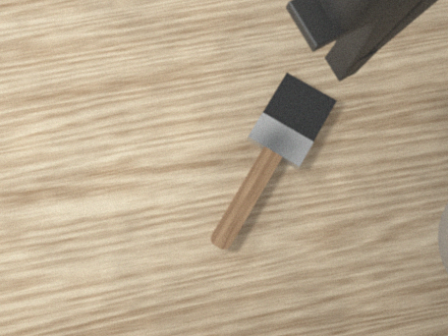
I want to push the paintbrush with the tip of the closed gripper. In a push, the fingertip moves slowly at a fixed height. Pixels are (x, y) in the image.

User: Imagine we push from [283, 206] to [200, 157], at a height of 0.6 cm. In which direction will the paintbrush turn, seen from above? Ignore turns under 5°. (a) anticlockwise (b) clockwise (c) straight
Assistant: b
